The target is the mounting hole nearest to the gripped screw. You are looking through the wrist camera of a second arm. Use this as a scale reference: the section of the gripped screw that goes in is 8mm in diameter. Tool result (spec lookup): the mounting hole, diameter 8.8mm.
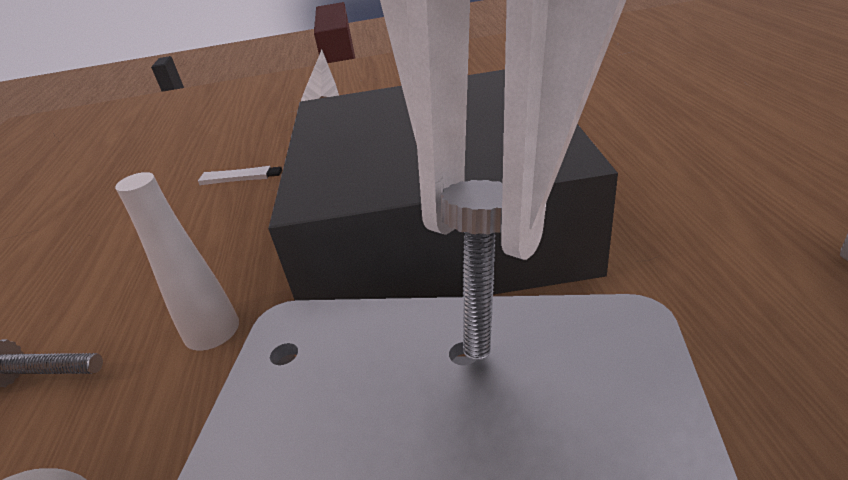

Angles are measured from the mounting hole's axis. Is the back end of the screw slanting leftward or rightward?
It slants rightward.
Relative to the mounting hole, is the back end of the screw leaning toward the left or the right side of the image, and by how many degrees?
Toward the right side, 5.5 degrees
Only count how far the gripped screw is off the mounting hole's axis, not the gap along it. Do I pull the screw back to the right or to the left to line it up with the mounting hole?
left
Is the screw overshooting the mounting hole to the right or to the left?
right
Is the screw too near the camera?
Yes
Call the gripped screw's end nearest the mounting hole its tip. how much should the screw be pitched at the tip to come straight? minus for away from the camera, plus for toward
-9.5°
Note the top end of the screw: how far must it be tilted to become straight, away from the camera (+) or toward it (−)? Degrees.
-9.5°
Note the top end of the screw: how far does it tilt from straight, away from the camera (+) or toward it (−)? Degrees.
9.5°
